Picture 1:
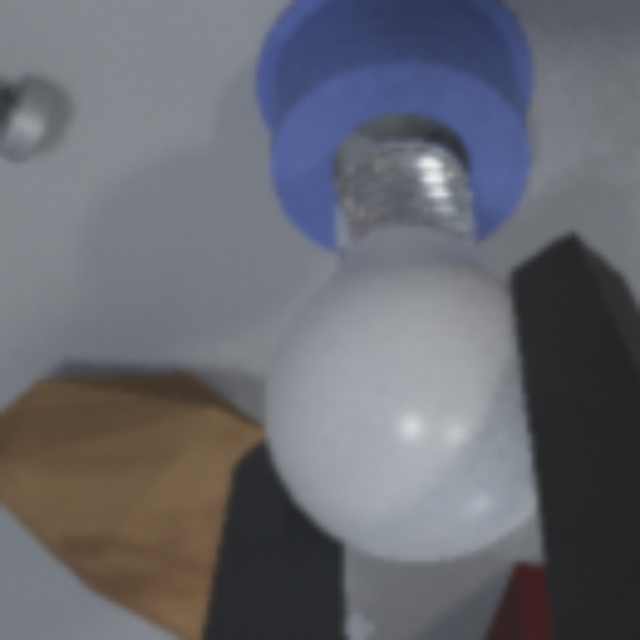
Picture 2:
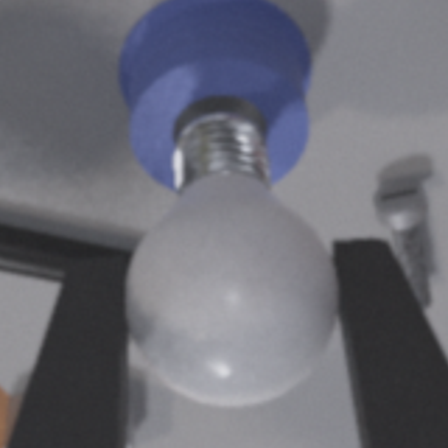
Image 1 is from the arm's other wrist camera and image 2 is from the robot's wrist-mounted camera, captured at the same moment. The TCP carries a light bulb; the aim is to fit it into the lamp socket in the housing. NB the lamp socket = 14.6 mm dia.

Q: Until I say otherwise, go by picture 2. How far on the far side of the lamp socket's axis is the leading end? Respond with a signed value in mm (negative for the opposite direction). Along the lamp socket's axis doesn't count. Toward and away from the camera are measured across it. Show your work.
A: Picture 2: leading end at (221, 147), lamp socket at (220, 133)
Picture 1: leading end at (402, 189), lamp socket at (401, 169)
Let g be the gap along the axis, d the offset away from picture 2's camera, and s the offset to the right in picture 2
s ≈ 0.0 mm
In picture 2 it looks 2.1 mm out along the axis: 0.62 g + 0.78 d = 2.1
In picture 1 it looks 2.1 mm out along the axis: 0.62 g - 0.61 d + 0.49 s = 2.1
Solving: g = 3.4 mm, d = 0.0 mm
=> 0.0
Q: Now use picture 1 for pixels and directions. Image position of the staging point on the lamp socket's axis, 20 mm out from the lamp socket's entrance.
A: (410, 299)
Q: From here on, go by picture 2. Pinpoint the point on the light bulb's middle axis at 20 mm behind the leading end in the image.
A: (228, 240)
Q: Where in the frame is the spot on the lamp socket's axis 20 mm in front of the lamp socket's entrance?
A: (226, 223)
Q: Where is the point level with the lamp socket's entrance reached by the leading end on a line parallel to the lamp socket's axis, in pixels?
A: (220, 133)
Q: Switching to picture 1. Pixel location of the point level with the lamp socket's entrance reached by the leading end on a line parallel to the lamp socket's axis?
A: (401, 168)
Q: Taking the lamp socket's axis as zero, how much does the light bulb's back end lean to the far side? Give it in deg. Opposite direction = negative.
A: 0
